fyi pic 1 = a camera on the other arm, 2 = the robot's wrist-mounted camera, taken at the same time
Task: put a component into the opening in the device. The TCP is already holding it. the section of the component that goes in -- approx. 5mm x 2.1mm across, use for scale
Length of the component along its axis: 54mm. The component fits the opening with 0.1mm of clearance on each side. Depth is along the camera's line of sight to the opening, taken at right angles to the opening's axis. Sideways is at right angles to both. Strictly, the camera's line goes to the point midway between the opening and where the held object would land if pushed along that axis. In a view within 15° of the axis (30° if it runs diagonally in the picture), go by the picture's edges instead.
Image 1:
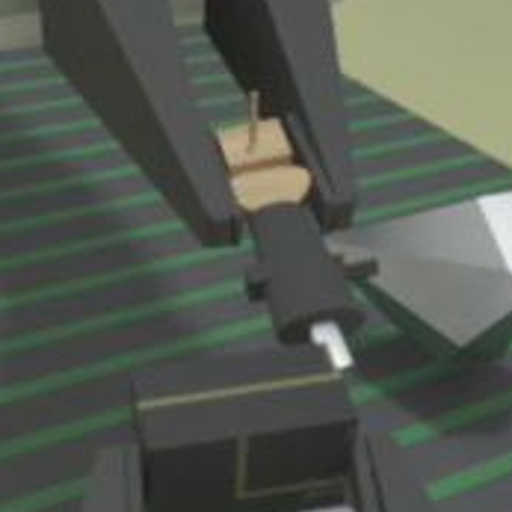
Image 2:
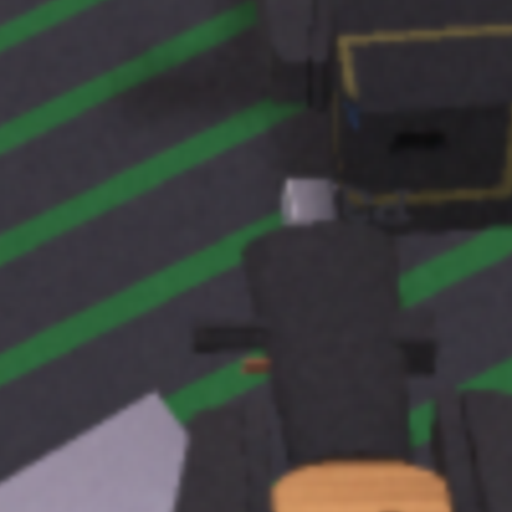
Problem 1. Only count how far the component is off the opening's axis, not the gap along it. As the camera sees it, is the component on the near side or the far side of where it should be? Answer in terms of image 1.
the far side

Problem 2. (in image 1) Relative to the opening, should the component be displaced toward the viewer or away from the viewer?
Toward the viewer

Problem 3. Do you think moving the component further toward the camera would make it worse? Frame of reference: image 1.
No

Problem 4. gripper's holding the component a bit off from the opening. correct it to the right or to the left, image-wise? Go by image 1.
to the left

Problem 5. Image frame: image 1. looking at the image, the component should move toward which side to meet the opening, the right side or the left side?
the left side

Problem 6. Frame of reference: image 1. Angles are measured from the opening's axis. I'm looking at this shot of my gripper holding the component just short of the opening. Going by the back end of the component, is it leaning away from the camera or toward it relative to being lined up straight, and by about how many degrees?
Toward the camera, 3°

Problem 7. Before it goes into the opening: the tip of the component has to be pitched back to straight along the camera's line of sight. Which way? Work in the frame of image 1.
Toward the lens

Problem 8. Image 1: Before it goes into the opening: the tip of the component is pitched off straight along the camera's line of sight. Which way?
Away from the lens
